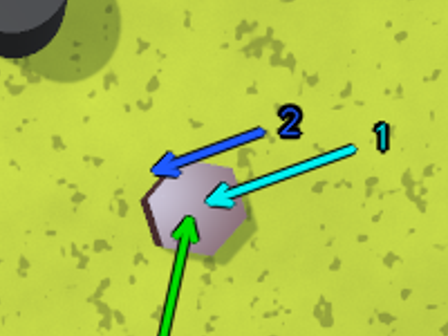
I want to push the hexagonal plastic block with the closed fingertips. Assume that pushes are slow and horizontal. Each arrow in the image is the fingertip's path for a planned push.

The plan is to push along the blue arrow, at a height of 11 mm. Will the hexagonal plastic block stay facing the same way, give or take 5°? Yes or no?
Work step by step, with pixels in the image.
The push goes from (260, 131) to (156, 170).
In the image, it goes mostly left.
The center of mass is at (191, 208).
The push's line passes above the center of mass.
Pushing left, above the center of mass, turns it counterclockwise.
Answer: No
